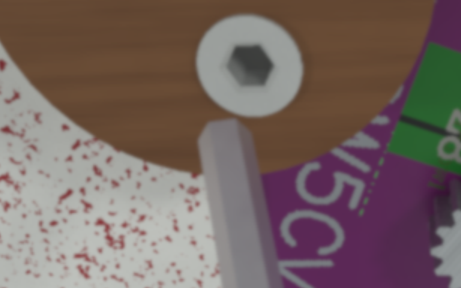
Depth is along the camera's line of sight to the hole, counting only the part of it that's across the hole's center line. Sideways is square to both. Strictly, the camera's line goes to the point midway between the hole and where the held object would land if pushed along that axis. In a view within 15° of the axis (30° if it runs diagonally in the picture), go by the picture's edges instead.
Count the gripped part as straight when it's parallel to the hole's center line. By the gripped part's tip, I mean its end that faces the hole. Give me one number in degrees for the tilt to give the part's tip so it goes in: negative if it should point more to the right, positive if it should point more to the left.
-22°

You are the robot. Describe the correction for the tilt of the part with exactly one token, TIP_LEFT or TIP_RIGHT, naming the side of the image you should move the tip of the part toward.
TIP_RIGHT

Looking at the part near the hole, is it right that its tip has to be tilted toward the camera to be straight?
No

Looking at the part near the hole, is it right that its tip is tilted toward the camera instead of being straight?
Yes

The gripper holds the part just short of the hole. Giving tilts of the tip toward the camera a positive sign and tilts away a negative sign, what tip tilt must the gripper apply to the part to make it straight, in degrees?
-15°
